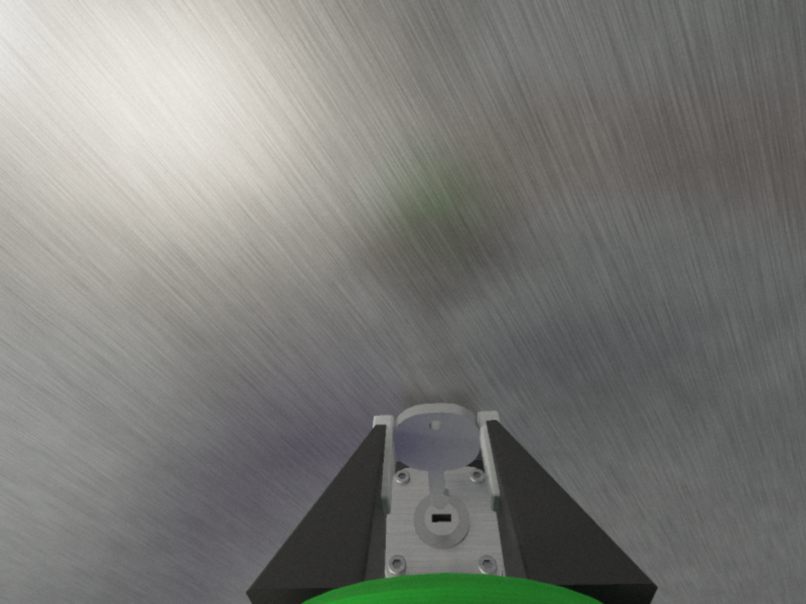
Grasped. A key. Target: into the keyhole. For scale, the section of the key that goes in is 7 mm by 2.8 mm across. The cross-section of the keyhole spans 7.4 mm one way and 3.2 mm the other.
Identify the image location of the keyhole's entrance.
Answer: (441, 518)
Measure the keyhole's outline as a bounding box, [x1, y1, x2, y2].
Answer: [431, 514, 451, 522]
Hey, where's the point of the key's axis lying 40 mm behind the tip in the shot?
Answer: (436, 428)
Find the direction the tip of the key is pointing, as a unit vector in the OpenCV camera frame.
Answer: [0.08, 0.86, 0.51]
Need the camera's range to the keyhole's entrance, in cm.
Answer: 17.5 cm
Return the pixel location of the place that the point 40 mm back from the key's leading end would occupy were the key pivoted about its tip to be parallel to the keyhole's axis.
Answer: (434, 428)
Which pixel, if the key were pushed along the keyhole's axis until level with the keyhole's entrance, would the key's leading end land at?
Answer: (441, 523)
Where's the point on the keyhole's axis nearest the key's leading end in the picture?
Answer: (440, 500)
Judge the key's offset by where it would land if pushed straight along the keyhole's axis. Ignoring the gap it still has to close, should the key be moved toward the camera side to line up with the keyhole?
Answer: No
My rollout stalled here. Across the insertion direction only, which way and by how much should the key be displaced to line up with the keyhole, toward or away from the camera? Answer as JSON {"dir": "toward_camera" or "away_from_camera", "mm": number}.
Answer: {"dir": "away_from_camera", "mm": 2}
